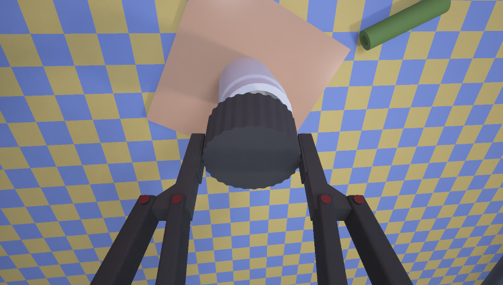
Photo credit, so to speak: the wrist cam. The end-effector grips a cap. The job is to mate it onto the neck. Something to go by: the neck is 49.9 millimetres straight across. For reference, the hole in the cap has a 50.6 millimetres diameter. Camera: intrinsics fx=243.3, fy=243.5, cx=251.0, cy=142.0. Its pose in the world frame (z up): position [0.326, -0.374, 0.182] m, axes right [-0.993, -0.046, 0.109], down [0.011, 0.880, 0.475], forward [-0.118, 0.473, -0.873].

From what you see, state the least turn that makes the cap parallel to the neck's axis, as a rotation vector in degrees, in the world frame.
[18, -5, 0]

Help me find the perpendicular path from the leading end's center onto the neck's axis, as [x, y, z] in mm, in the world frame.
[-5.4, -1.5, 0.0]

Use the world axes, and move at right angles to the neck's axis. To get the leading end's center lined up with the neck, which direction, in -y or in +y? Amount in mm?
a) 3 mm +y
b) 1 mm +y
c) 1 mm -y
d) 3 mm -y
c

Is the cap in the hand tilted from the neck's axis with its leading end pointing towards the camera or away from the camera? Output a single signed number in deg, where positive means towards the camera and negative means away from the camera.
16

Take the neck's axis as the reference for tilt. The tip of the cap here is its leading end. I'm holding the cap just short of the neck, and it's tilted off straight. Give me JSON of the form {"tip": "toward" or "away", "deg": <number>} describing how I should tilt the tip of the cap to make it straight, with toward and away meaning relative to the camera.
{"tip": "away", "deg": 16}

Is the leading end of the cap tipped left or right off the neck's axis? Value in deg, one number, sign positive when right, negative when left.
10

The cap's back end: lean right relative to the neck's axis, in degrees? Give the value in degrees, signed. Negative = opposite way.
-10

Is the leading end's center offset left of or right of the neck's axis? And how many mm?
left, 6 mm
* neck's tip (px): x=257, y=119
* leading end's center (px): x=251, y=128
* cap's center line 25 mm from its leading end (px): x=251, y=158
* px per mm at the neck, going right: 1.5
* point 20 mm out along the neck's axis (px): x=261, y=132
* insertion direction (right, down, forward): [-0.11, -0.48, 0.87]
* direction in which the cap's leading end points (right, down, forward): [-0.01, -0.72, 0.69]
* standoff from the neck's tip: 12 mm
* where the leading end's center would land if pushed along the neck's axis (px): x=249, y=121
